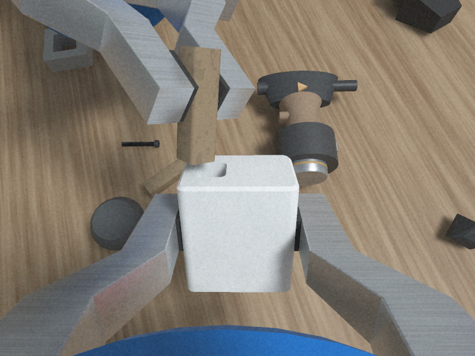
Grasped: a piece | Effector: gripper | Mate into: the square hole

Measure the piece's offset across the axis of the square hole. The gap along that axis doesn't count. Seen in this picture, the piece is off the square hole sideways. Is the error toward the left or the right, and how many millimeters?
Toward the left, 3.9 mm
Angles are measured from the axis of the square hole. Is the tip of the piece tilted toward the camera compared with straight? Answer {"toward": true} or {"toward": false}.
{"toward": true}
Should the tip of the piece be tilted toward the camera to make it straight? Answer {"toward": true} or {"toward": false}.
{"toward": false}
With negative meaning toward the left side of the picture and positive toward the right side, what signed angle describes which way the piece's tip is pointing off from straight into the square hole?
-6.0°
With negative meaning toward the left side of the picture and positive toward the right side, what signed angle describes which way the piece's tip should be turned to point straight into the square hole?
+6.0°
